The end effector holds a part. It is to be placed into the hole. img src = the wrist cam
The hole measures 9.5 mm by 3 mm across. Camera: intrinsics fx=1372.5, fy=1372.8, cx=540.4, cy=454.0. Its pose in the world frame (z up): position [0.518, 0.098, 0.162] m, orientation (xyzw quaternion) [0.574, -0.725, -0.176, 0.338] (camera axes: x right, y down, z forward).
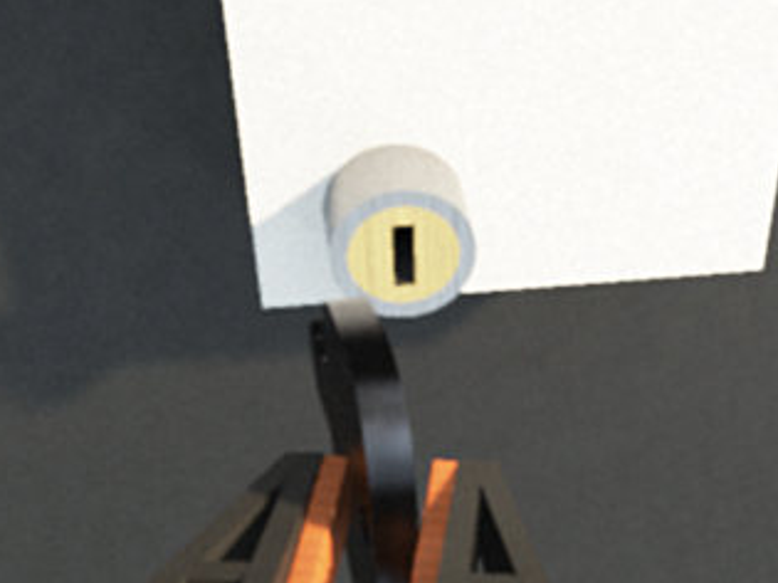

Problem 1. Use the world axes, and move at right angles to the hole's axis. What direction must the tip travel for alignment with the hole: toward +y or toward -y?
-y
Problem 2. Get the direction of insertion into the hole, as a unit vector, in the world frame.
[-0.02, -0.11, -0.99]
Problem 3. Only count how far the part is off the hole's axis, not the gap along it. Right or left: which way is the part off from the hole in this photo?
It's off to the left.
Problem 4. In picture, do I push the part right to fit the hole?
Yes
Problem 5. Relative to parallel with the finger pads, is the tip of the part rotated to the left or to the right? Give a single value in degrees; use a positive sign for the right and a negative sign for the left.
-16.5
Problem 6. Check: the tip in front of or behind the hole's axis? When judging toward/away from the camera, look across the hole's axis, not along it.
in front
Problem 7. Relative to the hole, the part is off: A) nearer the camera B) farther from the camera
A
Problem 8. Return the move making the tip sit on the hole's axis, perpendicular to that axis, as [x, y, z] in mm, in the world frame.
[-14.9, -9.7, 1.3]
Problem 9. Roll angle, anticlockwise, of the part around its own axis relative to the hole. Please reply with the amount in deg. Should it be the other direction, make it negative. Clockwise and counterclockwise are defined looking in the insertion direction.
-0.9
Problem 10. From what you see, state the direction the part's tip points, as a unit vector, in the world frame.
[-0.27, 0.02, -0.96]
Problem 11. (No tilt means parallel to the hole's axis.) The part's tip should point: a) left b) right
b
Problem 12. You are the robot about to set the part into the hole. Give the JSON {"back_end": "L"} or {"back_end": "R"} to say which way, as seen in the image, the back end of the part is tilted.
{"back_end": "R"}
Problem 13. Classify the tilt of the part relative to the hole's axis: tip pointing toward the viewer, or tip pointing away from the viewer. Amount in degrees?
away, 15.5°
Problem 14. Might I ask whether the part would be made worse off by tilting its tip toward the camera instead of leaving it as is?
No
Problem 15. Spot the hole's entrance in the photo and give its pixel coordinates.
(403, 255)
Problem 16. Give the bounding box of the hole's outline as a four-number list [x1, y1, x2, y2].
[390, 223, 416, 286]
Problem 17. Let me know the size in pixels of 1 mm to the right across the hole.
7.6
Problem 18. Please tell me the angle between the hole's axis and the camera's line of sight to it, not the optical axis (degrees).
33.7°
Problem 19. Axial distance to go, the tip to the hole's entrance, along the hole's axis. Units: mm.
35 mm
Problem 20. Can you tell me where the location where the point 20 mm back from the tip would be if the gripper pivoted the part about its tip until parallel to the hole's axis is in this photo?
(334, 464)
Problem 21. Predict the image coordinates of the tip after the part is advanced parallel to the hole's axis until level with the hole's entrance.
(304, 172)
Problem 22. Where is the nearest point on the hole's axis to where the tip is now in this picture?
(435, 423)
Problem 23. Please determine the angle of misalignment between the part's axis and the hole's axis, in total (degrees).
16.5°
